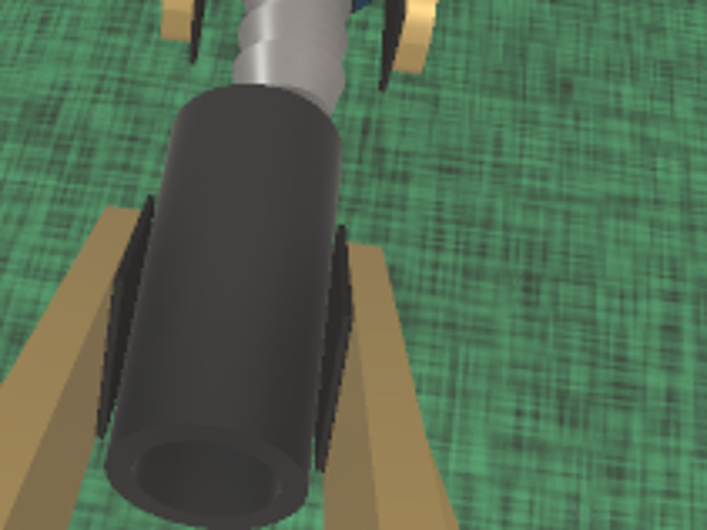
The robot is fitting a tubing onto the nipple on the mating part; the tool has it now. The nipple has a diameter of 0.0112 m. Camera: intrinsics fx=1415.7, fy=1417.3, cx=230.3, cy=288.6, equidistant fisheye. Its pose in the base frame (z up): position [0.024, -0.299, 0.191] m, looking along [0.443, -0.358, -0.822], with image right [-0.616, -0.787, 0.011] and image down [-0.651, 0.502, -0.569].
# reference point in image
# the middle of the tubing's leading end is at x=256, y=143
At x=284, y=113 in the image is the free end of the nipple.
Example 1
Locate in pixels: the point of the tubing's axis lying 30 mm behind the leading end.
x=216, y=413
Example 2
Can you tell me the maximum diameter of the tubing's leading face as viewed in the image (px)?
171 px
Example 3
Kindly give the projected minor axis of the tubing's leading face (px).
118 px
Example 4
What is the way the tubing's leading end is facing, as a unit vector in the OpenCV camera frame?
[0.12, -0.78, 0.61]
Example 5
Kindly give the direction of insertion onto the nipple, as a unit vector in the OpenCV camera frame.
[0.11, -0.86, 0.50]
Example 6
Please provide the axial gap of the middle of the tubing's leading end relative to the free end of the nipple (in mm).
6 mm
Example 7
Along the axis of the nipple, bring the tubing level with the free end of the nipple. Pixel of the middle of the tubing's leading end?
x=262, y=97
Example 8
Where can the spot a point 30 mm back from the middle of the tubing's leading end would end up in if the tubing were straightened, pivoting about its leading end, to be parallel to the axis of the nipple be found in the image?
x=219, y=436
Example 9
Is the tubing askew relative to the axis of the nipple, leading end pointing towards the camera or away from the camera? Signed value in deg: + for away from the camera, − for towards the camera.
8
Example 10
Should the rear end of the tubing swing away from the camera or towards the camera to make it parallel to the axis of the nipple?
Away
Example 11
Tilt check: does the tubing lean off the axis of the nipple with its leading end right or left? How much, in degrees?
Right, 1°
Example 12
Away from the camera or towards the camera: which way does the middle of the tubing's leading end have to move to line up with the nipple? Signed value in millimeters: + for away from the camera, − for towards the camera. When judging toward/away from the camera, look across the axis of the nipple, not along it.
2
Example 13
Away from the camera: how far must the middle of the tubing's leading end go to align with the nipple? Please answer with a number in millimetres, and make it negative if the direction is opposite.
2
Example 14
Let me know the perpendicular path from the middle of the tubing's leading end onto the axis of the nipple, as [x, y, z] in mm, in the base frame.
[-1.4, -1.7, -2.2]
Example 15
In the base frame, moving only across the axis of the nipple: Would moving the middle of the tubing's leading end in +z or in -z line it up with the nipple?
-z
